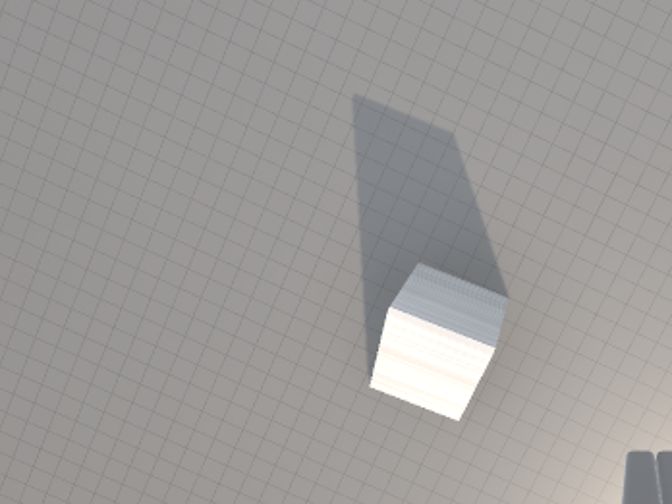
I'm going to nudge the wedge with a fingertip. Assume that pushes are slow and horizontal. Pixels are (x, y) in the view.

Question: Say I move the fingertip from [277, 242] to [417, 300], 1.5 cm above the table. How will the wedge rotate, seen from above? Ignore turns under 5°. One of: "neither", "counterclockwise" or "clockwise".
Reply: clockwise
